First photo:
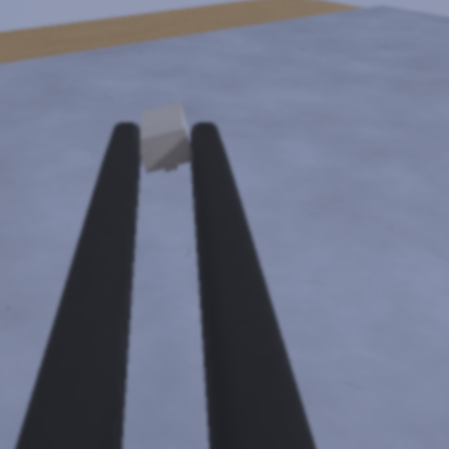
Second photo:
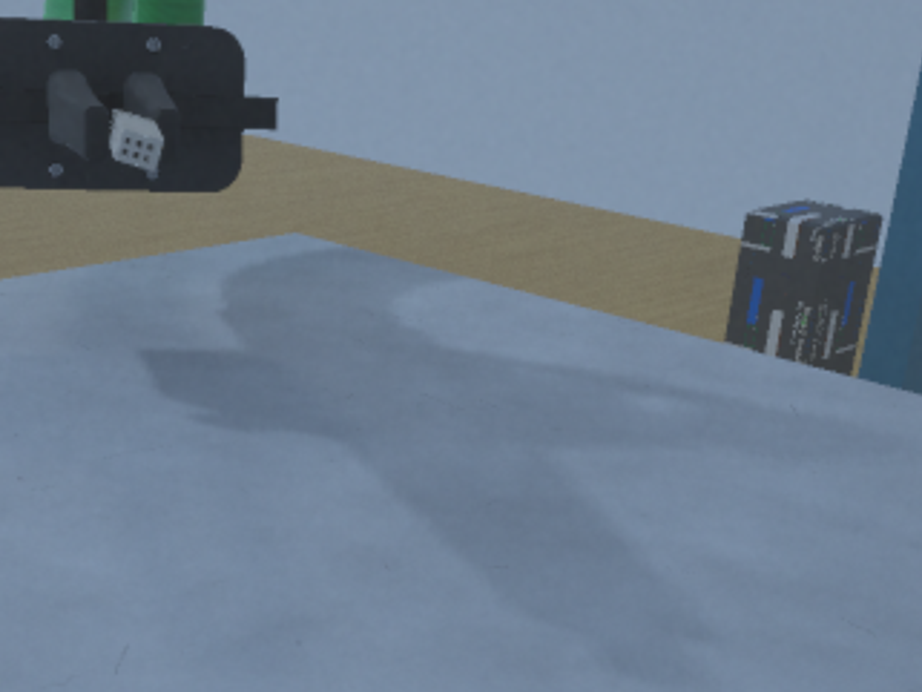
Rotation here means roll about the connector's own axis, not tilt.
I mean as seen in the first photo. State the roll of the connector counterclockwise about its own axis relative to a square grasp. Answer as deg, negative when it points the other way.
+15

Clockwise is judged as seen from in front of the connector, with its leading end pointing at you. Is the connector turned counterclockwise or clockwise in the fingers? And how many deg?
clockwise, 15 degrees

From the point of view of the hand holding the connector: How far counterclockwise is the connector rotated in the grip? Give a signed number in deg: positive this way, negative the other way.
+15
